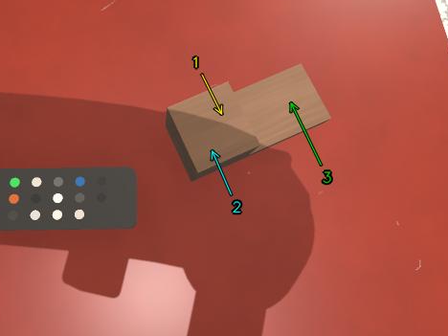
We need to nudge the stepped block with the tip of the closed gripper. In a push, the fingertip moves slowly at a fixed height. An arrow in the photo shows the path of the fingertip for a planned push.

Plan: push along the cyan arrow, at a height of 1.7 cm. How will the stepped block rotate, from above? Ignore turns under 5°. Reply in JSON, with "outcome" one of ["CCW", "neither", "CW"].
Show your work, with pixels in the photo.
The push goes from (231, 194) to (212, 151).
In the photo, it goes mostly up.
The center of mass is at (229, 127).
The push's line passes left of the center of mass.
Pushing up, left of the center of mass, turns it clockwise.
Answer: {"outcome": "CW"}
